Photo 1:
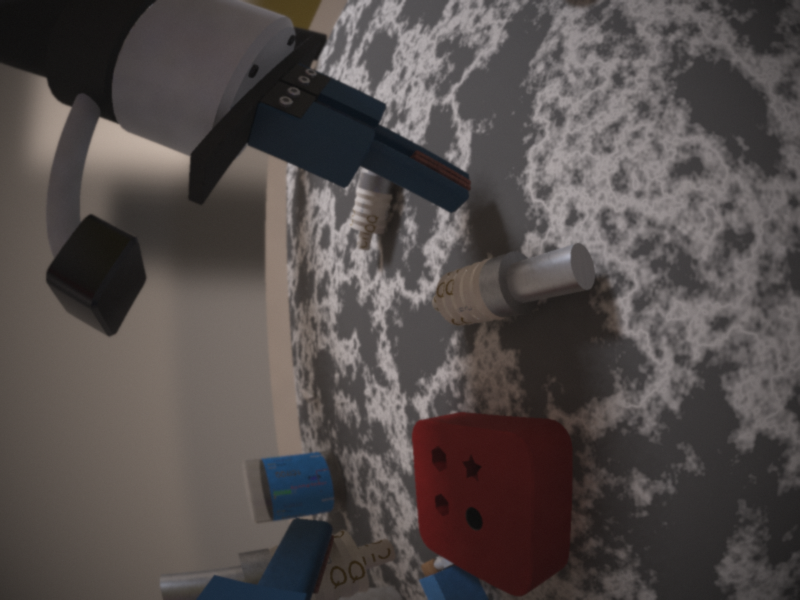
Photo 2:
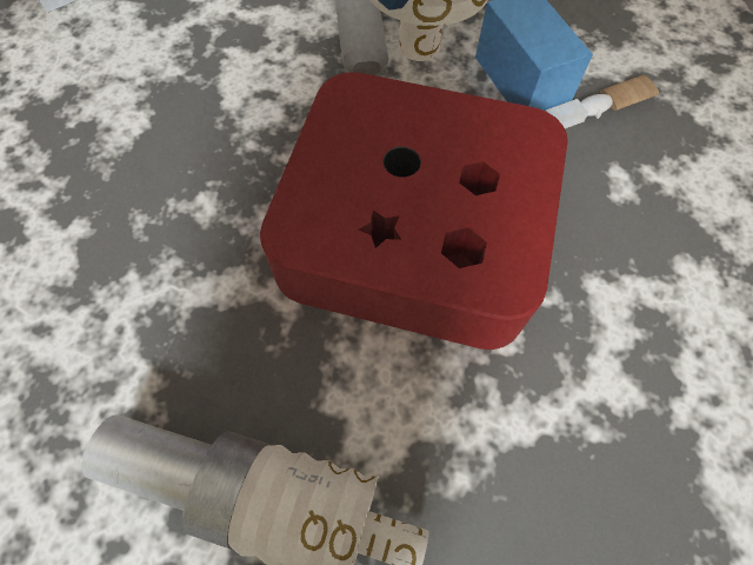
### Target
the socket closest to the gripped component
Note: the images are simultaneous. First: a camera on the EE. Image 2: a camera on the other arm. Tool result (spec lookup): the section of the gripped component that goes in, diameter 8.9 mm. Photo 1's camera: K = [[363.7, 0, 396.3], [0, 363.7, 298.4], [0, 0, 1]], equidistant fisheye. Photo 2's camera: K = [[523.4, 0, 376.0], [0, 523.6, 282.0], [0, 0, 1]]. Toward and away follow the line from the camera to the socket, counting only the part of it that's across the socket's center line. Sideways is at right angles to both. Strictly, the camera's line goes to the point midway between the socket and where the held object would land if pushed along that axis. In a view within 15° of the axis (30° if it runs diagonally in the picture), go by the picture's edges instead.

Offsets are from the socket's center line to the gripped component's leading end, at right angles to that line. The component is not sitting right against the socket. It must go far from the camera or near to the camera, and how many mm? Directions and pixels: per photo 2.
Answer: Near to the camera, by 1 mm.
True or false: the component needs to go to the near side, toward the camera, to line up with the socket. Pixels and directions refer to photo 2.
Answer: True
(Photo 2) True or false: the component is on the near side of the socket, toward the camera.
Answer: False
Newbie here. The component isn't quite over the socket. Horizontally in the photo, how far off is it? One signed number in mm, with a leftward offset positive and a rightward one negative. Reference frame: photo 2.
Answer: -2 mm
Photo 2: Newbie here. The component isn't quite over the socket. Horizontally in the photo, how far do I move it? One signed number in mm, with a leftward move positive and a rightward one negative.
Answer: +2 mm
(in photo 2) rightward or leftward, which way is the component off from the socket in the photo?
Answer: rightward
